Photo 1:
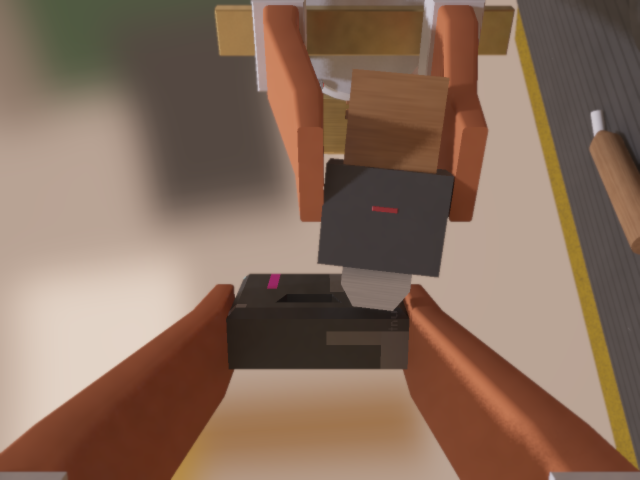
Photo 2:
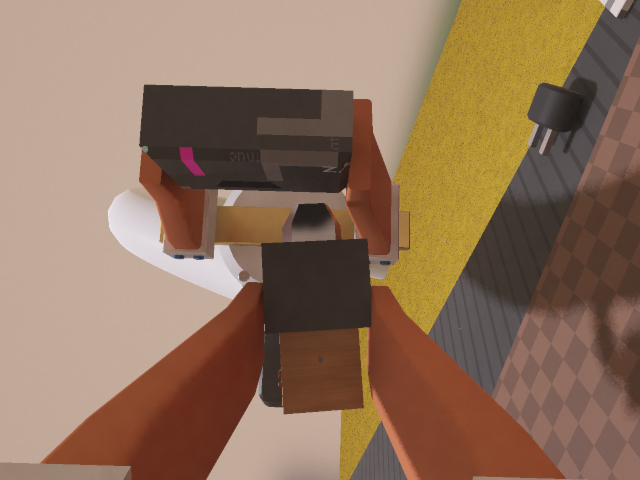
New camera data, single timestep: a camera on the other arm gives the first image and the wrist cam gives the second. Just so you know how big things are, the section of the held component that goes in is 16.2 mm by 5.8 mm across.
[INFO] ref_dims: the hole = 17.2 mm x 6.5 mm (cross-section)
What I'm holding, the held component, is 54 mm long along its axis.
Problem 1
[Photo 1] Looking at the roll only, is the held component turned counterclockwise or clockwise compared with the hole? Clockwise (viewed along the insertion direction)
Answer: clockwise

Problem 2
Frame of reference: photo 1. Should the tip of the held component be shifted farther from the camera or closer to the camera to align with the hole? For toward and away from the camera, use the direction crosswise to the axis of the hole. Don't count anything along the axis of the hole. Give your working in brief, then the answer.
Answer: Photo 1: tip at (372, 305), hole at (308, 298)
Photo 2: tip at (311, 204), hole at (247, 184)
Let g be the gap along the axis, d the offset away from photo 1's camera, and s the offset to the right in photo 1
s ≈ 16.0 mm
In photo 1 it looks -2.0 mm out along the axis: 0.94 g + 0.35 d - 0.02 s = -2.0
In photo 2 it looks 4.4 mm out along the axis: 0.97 g - 0.23 d - 0.03 s = 4.4
Solving: g = 2.4 mm, d = -11.2 mm
Final answer: farther

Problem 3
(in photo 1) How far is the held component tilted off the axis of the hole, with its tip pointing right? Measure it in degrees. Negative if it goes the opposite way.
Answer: -5
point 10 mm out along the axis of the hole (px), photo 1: (308, 261)
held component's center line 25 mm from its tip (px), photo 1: (384, 204)
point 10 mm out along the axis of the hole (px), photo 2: (245, 223)
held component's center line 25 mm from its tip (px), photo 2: (316, 297)
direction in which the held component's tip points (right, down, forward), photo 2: [-0.06, -0.99, 0.14]
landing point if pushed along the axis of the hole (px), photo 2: (311, 196)
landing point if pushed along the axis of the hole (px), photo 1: (372, 314)
